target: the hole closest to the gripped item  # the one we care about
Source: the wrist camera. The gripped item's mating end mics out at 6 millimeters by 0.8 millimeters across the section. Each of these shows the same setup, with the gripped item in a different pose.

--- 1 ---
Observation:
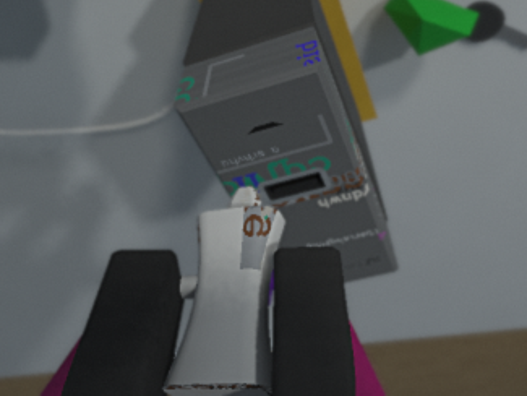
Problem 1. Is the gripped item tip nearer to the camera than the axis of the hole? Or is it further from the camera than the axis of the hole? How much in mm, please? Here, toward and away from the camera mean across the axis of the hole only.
3 mm further
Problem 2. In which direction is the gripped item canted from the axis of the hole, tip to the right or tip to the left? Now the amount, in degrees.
3° right
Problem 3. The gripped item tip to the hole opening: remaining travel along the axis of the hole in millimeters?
11 mm

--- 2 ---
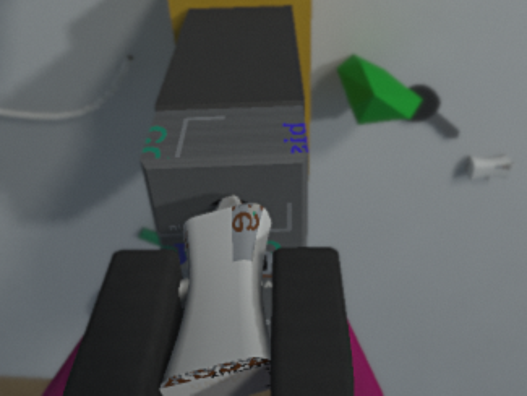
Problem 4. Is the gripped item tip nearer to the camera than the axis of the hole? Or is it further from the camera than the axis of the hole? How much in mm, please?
2 mm nearer
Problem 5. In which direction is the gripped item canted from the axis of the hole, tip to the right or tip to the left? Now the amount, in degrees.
2° left
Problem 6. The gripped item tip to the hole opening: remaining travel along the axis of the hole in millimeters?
1 mm

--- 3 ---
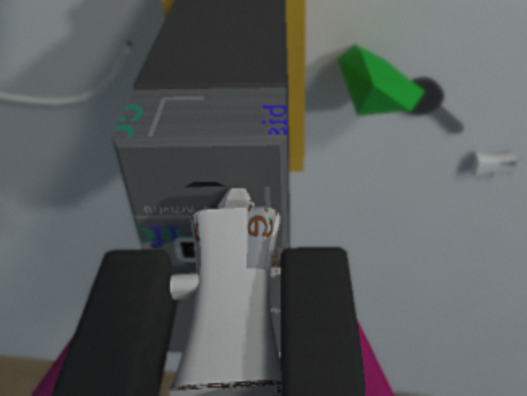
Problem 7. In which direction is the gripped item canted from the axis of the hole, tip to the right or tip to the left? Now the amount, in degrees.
4° left
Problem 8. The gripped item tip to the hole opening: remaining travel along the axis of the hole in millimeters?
1 mm

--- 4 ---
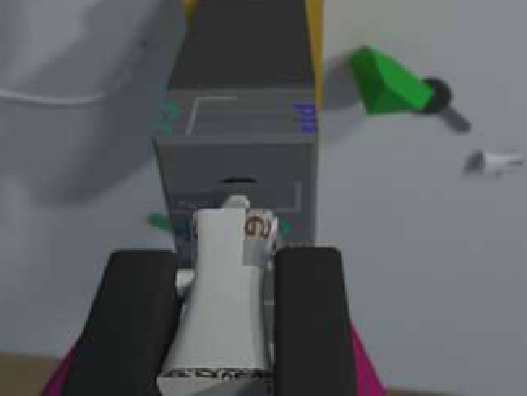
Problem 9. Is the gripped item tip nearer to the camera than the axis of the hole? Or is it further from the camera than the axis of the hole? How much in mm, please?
0 mm
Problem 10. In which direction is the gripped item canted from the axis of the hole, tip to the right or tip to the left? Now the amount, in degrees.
0°
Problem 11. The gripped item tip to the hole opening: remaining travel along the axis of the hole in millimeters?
3 mm

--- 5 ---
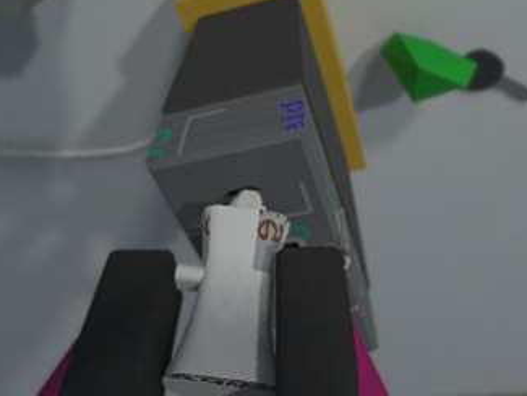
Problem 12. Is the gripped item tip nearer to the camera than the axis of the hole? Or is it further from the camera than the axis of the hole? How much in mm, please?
2 mm nearer
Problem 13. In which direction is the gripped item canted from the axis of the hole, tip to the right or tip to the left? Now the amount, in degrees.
3° right
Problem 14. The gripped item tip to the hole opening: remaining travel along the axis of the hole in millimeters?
2 mm

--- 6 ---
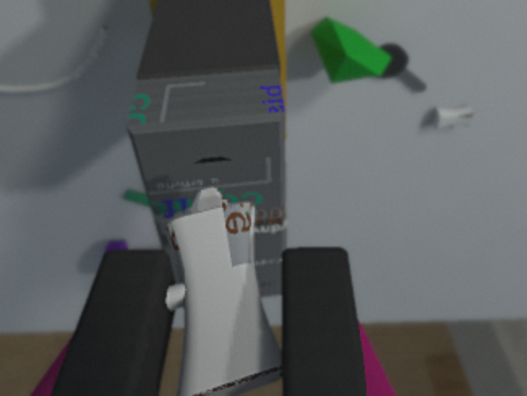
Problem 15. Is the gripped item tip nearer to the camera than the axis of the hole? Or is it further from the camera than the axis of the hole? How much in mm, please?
4 mm nearer
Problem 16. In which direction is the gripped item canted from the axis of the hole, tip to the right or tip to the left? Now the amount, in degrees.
10° left
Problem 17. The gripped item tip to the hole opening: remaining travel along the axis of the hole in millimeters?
9 mm

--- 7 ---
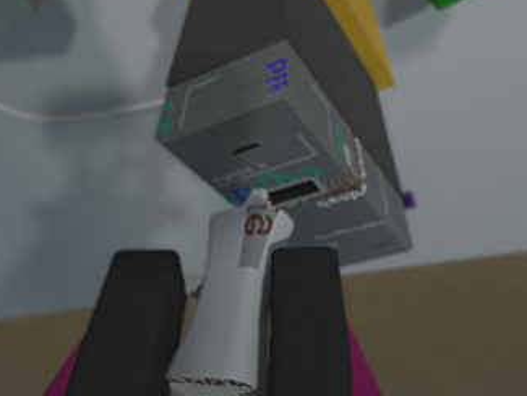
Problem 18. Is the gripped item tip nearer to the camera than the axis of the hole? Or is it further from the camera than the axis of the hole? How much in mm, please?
2 mm nearer
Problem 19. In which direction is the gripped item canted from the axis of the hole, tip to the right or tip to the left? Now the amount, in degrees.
9° right
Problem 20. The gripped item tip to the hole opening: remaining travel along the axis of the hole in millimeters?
9 mm

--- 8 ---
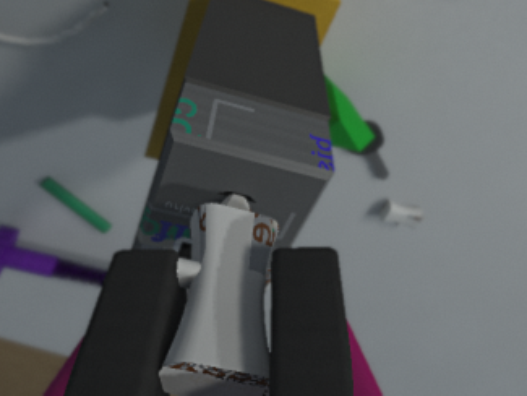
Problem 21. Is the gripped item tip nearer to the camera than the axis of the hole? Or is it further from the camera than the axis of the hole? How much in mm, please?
0 mm
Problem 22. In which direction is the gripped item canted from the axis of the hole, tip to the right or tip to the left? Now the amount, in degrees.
0°
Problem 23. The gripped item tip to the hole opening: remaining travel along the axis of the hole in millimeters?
0 mm
